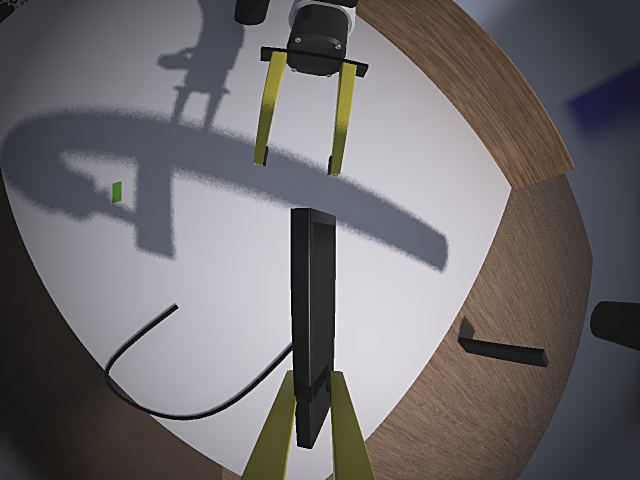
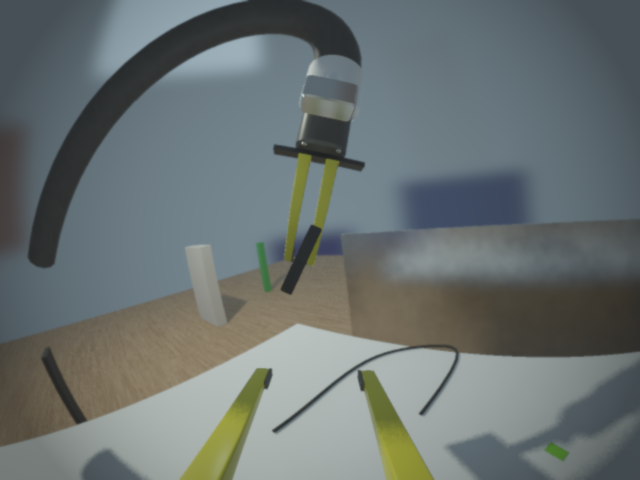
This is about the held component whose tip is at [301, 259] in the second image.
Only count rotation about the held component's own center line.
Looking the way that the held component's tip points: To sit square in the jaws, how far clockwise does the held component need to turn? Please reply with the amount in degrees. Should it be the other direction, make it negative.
+15
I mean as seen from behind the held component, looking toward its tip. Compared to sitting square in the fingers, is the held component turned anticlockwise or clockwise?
Anticlockwise
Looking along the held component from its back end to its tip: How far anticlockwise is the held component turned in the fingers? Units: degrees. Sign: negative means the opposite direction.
+15
